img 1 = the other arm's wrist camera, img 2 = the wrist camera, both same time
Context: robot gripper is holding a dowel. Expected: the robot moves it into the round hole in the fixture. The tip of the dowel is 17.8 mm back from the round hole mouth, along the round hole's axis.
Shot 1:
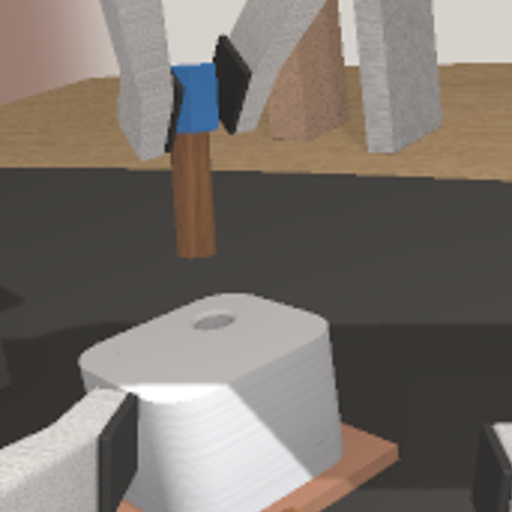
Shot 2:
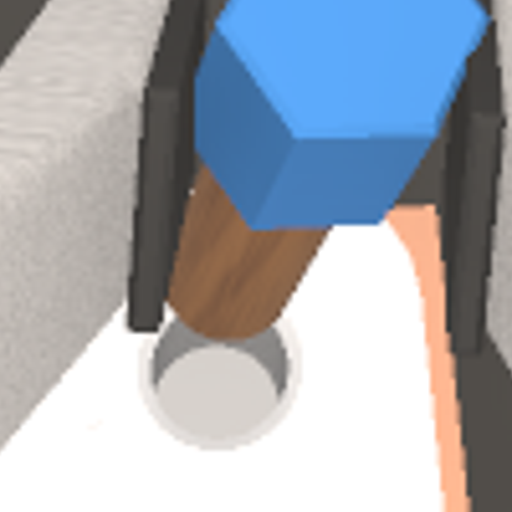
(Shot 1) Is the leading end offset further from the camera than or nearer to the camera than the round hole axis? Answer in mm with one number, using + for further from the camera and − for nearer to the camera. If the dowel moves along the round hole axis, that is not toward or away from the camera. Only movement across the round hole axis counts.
2.4

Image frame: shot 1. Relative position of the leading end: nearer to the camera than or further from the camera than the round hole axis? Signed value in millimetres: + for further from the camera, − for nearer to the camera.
2.4

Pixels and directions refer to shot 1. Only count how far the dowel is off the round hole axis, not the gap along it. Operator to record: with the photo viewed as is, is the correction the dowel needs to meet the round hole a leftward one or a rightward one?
Rightward

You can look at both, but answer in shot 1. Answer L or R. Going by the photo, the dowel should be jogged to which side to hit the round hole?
R

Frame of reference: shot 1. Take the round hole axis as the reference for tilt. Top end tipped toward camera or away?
away

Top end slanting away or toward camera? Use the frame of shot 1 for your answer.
away

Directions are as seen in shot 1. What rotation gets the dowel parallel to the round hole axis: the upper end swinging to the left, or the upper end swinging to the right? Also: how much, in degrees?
left, 5 deg

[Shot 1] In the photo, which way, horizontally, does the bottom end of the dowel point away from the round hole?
Left
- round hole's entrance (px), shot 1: [213, 319]
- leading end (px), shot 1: [197, 253]
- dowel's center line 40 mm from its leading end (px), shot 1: [186, 99]
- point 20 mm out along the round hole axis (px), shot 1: [201, 248]
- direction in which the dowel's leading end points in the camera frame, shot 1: [0.03, 0.97, 0.24]
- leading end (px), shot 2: [227, 275]
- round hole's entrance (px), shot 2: [220, 365]
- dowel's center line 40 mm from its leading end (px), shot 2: [328, 73]
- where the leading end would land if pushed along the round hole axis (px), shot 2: [221, 332]
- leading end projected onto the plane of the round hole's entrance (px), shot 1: [208, 317]

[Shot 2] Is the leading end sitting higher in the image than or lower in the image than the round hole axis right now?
higher

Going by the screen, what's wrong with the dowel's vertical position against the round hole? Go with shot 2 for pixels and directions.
It's high
